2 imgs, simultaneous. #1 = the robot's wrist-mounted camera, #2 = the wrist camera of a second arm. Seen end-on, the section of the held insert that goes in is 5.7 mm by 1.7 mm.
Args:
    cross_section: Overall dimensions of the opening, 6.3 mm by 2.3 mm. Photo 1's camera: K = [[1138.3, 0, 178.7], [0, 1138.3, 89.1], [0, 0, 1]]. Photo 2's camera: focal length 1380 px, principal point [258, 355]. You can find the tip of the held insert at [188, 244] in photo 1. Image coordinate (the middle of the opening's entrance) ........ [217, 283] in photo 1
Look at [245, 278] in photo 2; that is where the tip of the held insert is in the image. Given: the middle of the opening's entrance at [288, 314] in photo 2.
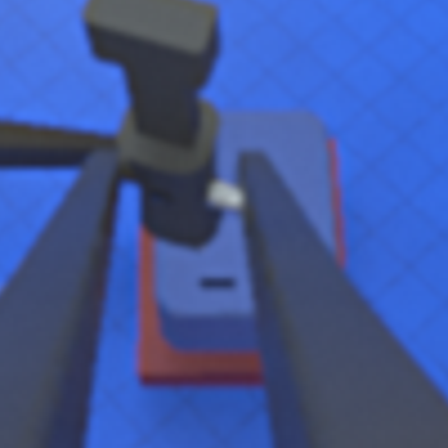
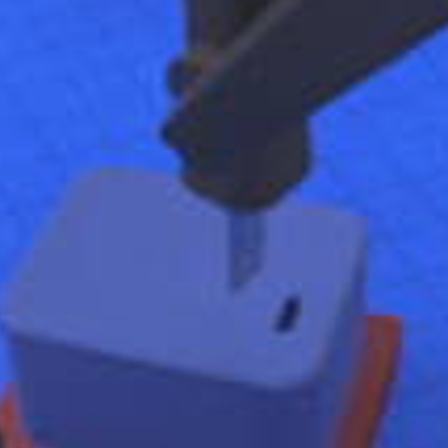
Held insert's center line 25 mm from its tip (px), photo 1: [179, 191]
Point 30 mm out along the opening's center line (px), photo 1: [218, 221]
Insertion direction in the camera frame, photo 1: [0.02, 0.47, 0.88]
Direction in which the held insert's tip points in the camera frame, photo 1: [0.06, 0.45, 0.89]
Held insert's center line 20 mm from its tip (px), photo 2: [246, 144]
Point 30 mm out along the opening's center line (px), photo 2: [293, 113]
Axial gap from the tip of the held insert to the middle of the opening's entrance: 9.5 mm
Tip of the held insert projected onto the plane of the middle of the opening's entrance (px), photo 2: [246, 336]
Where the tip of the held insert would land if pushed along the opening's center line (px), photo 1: [189, 263]
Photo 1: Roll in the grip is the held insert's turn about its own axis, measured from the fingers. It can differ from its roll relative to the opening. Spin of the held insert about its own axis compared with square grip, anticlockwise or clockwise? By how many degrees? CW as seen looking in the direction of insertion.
Can't tell exactly from this view: somewhere between 43° clockwise and 14° clockwise. I'd look again from closer, or from another side.
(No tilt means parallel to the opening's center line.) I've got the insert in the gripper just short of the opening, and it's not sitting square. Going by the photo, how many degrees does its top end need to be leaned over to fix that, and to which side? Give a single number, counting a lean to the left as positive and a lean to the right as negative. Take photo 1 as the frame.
-2°
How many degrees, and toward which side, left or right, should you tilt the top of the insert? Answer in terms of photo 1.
2 degrees, right
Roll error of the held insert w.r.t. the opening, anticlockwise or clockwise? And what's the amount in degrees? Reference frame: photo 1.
Can't tell exactly from this view: probably between 29° clockwise and 0°. I'd look again from closer, or from another side.
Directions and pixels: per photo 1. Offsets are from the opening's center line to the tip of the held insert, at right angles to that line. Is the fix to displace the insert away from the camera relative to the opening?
No
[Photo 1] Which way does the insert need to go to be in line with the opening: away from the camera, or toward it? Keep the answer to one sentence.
It needs to go toward the camera.
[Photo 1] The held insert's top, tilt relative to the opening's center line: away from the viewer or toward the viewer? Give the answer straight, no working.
Toward
